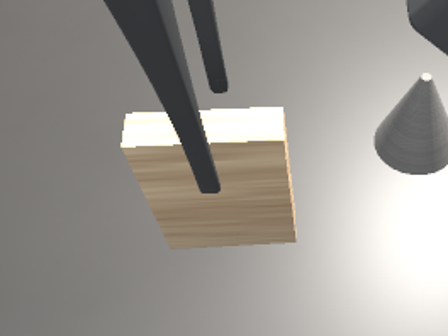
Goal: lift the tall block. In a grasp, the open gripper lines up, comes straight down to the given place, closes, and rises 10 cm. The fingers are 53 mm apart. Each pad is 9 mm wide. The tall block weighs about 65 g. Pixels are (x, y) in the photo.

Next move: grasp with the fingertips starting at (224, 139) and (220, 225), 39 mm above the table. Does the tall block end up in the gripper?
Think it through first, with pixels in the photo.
Way in: clear.
The fingers overlap it by 46 mm from their tips.
Width at the pads: 19 mm
Once gripped, the pads press on it head-on.
Weight: about 65 g
Center of mass: (220, 185), 1 mm horizontally from the middle of where it's gripped
The pads can hold that.
Answer: Yes.
